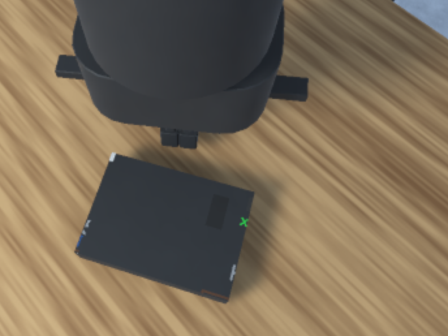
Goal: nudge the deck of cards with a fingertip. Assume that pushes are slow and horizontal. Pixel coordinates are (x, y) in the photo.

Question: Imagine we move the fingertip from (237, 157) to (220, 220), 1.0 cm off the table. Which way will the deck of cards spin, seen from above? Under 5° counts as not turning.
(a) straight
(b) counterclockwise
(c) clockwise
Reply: c

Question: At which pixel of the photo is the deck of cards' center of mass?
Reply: (166, 225)

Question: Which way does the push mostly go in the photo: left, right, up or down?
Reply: down
